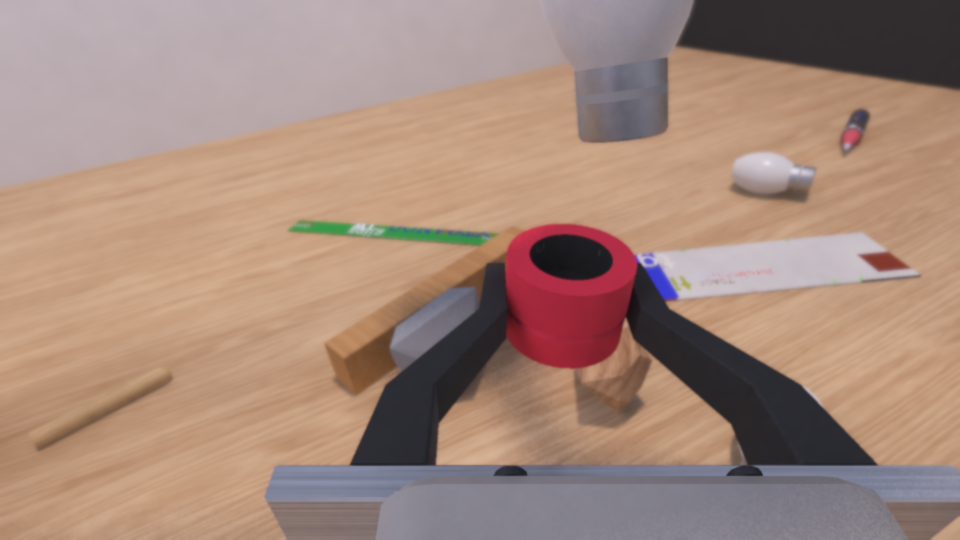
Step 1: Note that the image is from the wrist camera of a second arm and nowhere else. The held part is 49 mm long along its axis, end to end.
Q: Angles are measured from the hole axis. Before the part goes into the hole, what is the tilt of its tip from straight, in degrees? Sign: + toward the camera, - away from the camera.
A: +12°

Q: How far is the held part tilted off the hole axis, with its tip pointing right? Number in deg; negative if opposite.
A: 12

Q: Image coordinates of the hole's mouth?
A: (570, 255)

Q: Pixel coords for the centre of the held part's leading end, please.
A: (622, 135)

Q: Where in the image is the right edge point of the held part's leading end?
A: (665, 130)

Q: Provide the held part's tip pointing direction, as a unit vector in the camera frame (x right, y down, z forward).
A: [0.14, 0.92, 0.36]

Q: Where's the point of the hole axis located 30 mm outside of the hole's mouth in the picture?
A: (587, 132)

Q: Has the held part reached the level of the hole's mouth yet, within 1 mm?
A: no

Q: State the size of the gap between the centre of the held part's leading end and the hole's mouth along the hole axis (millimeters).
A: 29.8 mm

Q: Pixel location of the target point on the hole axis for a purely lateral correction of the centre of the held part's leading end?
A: (587, 133)

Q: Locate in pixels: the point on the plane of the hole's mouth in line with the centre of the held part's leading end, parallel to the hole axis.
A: (600, 258)
